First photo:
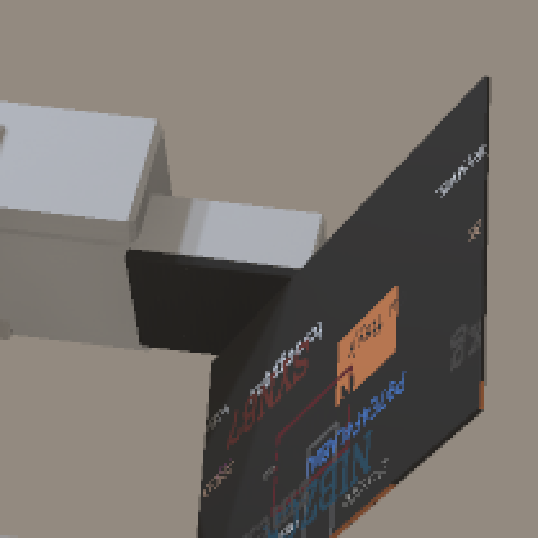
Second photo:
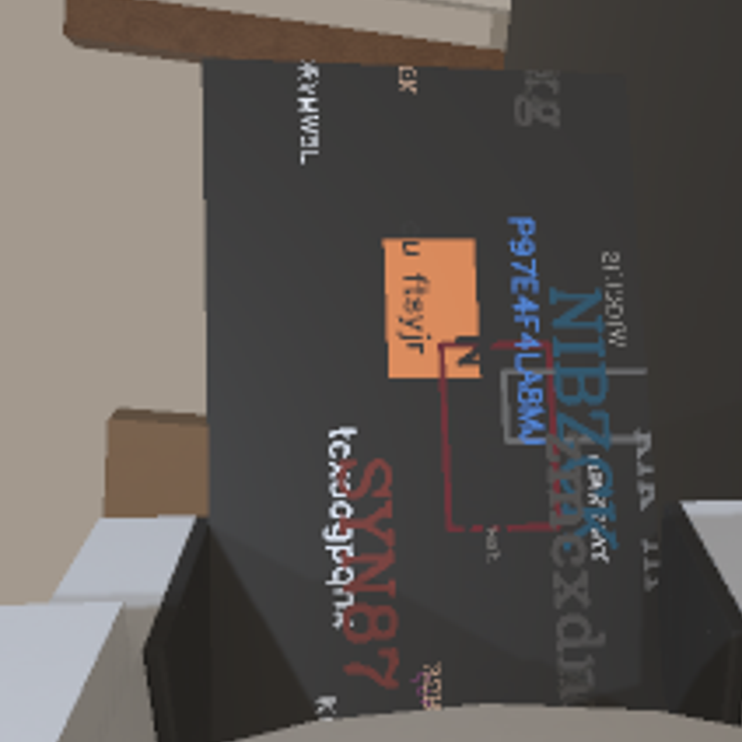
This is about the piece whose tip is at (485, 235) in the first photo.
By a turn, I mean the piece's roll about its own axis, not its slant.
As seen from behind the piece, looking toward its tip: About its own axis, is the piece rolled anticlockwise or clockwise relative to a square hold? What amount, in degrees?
8 degrees clockwise

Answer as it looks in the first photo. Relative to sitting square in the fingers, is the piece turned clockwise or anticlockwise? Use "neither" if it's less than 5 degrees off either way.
Anticlockwise

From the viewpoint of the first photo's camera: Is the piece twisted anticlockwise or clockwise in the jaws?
Anticlockwise

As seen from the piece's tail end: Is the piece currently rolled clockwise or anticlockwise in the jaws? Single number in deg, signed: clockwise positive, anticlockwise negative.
8
